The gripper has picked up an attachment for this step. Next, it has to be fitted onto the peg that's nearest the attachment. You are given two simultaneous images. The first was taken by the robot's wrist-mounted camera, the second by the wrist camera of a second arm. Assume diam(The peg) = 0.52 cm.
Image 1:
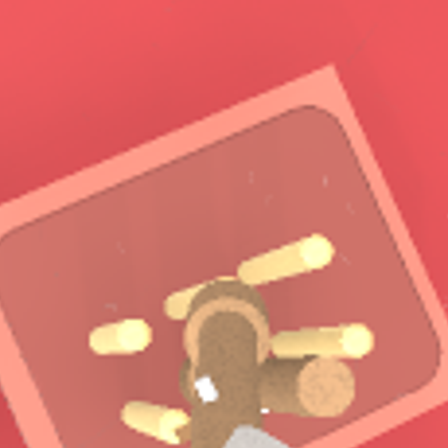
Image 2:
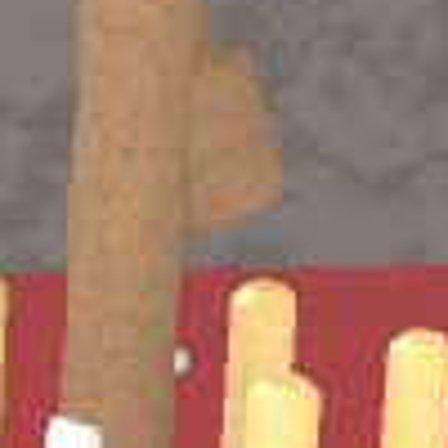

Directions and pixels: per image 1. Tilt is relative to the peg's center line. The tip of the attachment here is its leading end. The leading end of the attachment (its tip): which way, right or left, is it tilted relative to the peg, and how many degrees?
Right, 11°
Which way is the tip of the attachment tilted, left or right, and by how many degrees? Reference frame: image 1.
Right, 11 degrees
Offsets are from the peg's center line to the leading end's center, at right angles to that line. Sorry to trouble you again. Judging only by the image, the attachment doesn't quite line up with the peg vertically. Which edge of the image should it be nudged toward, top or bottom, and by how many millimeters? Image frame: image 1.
Top, 4 mm
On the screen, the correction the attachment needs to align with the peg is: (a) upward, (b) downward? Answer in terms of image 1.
(a) upward
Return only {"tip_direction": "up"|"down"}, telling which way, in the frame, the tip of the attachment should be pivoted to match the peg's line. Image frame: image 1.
{"tip_direction": "down"}
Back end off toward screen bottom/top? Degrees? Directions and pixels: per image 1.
Toward screen bottom, 17°
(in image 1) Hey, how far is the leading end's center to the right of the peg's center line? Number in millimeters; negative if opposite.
-1
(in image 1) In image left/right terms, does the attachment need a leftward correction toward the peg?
No
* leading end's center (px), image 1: (227, 317)
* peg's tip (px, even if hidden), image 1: (228, 292)
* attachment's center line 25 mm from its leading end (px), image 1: (227, 367)
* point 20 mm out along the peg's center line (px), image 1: (255, 284)
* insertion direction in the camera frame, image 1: [-0.18, 0.09, 0.98]
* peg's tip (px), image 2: (265, 286)
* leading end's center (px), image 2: (213, 212)
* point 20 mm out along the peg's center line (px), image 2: (282, 42)
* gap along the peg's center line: 6 mm
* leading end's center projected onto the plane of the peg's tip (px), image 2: (209, 284)
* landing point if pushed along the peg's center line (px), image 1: (220, 319)
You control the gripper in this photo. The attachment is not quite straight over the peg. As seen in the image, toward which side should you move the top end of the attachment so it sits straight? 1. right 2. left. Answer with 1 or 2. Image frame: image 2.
1
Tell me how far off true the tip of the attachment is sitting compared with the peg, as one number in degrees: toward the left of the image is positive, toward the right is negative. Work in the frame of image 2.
-20°
